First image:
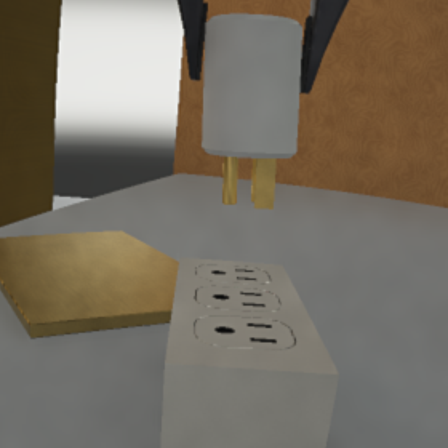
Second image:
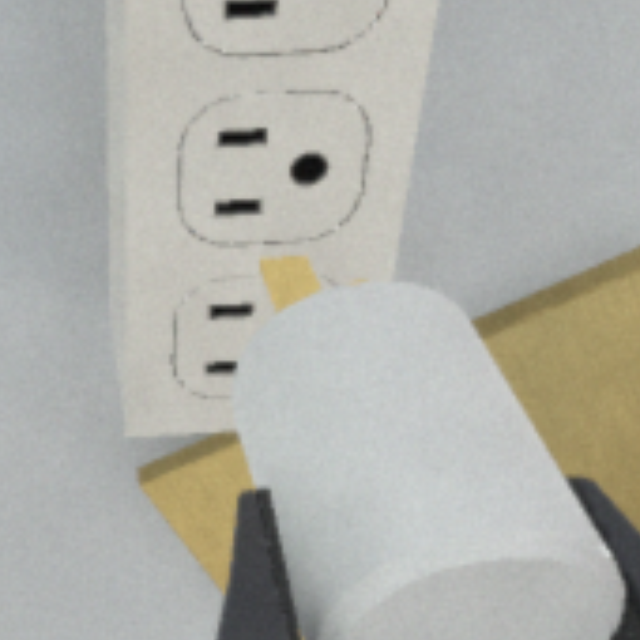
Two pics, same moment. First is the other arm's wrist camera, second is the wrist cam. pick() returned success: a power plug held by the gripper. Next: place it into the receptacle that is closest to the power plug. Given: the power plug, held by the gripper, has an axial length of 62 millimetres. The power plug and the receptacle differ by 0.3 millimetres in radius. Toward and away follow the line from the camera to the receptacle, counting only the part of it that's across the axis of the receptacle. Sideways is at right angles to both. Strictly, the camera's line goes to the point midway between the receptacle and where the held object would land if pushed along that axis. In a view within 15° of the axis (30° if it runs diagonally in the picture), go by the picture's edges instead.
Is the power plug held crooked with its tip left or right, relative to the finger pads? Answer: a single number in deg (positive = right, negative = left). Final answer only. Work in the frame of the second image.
-4
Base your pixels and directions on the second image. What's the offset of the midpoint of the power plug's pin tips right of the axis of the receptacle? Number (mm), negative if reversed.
-0.1
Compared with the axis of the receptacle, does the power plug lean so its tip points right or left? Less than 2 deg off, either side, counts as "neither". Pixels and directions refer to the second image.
left
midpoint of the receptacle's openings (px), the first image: (237, 298)
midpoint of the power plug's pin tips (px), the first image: (246, 204)
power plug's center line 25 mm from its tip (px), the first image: (250, 131)
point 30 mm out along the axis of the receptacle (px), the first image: (245, 213)
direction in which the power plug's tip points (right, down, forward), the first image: [-0.03, 0.92, 0.40]
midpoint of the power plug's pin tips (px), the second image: (315, 295)
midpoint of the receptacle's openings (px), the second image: (272, 171)
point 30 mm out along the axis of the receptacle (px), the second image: (311, 281)
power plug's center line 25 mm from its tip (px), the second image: (366, 410)
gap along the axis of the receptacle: 33.1 mm
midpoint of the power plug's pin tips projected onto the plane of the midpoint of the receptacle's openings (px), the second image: (271, 172)
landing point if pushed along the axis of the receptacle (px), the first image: (237, 298)
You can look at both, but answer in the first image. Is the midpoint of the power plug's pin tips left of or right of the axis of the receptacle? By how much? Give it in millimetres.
0.0 mm
